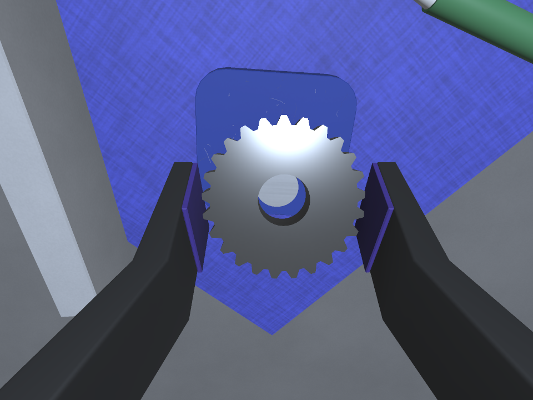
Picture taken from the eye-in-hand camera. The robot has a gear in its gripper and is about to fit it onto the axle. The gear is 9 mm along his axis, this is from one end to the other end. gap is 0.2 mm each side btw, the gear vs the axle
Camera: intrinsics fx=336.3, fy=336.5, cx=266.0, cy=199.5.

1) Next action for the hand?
Tilt the gear's tail end 2° left and 17° farther from the camera, pivoting on its leading end. Shift the gear 1 mm left and 2 mm farther from the camera. Then push it straight on.
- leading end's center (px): (281, 195)
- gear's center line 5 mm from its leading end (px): (283, 198)
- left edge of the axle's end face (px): (256, 190)
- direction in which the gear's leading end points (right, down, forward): [-0.02, -0.17, 0.99]
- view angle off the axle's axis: 25°
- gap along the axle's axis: 9 mm
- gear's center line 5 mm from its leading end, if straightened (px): (282, 203)
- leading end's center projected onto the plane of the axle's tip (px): (280, 182)
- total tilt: 17°
